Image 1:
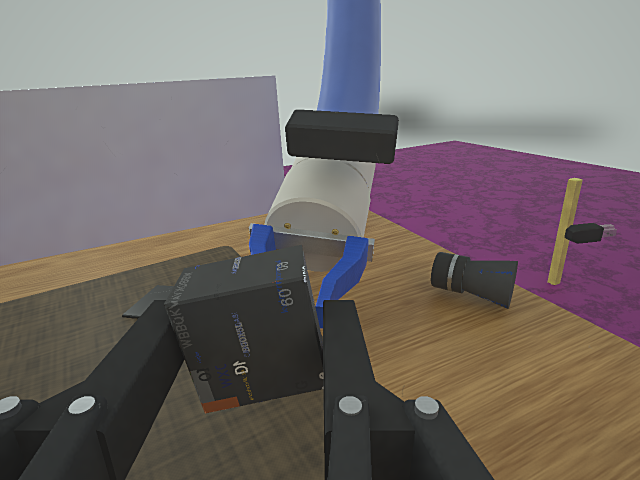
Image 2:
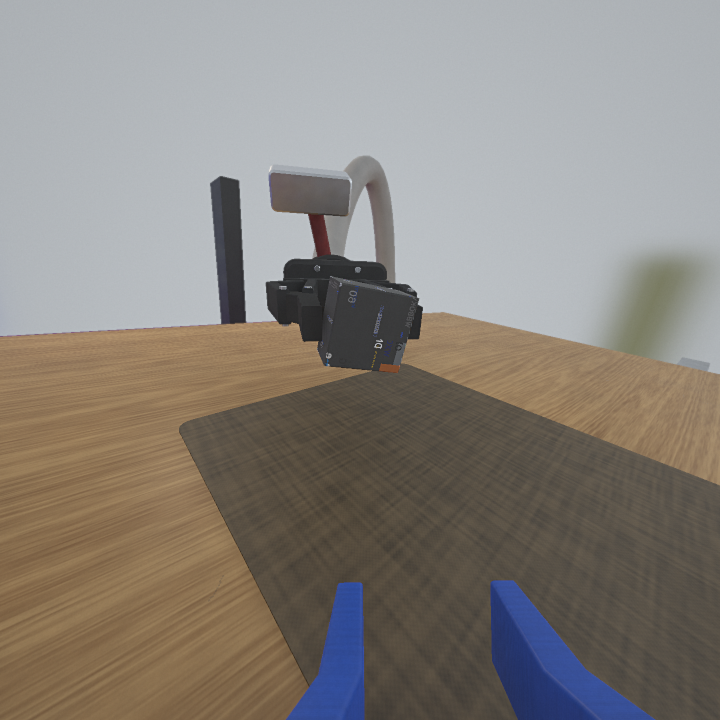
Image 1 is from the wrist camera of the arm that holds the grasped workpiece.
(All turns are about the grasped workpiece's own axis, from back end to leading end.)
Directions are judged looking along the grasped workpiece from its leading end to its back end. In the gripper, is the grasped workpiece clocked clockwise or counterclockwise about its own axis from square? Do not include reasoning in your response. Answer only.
Clockwise
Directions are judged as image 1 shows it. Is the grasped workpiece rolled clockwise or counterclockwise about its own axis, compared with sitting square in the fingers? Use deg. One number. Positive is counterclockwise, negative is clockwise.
10
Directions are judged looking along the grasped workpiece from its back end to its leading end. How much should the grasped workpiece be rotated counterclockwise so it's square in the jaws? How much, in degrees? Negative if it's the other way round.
-10
